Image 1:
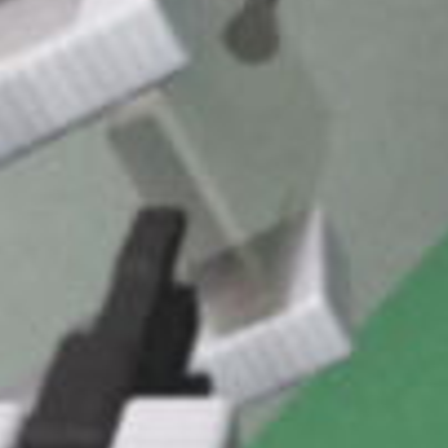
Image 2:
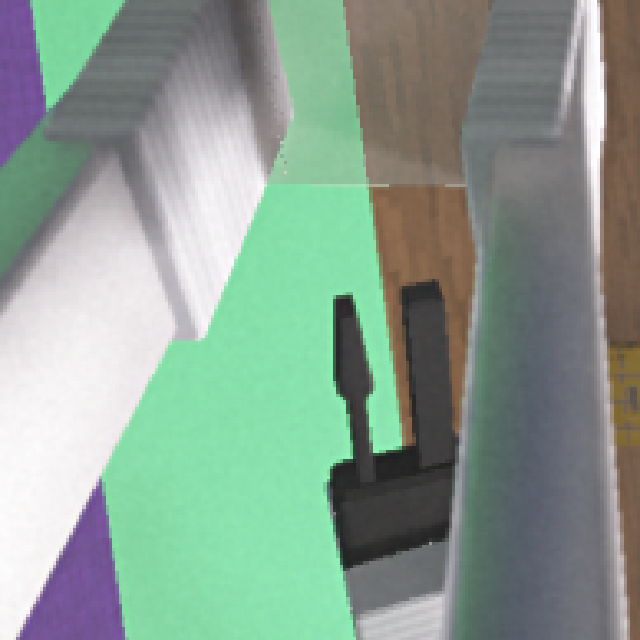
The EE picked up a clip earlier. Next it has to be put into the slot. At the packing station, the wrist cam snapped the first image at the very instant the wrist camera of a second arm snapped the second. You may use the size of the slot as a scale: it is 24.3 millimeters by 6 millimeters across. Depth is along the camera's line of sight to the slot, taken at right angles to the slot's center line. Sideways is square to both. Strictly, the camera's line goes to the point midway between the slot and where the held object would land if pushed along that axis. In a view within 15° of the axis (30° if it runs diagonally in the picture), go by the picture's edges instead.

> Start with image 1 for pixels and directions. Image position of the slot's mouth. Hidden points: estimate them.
[187, 221]
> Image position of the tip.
[176, 302]
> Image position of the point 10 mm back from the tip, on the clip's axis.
[159, 357]
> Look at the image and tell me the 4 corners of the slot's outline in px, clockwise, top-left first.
[101, 133], [152, 109], [268, 305], [219, 325]
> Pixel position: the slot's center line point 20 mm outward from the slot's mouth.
[155, 313]
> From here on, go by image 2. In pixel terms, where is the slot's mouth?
[398, 164]
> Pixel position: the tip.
[422, 290]
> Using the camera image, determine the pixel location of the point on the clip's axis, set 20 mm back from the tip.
[432, 417]
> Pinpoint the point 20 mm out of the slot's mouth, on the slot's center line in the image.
[417, 305]
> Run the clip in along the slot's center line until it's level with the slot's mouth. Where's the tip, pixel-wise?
[404, 152]
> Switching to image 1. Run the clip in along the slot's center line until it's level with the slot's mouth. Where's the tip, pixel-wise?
[206, 212]
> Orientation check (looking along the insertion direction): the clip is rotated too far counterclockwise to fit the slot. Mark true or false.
False
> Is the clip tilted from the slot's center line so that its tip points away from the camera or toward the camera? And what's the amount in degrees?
2.4° toward
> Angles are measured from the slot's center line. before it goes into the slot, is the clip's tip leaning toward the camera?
yes
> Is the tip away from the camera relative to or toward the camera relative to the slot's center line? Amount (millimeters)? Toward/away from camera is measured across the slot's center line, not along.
1.9 mm toward
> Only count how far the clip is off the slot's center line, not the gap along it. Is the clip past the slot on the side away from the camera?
No
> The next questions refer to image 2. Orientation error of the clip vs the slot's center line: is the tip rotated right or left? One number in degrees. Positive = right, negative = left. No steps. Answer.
+2.3
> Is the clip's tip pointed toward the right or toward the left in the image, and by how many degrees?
Toward the right, 2.3°
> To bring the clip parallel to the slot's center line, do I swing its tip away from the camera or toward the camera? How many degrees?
0.8° toward
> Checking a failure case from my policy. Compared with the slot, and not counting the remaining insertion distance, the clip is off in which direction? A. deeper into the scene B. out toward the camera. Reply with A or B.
A
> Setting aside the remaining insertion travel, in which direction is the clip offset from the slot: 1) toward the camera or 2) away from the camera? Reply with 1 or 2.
2
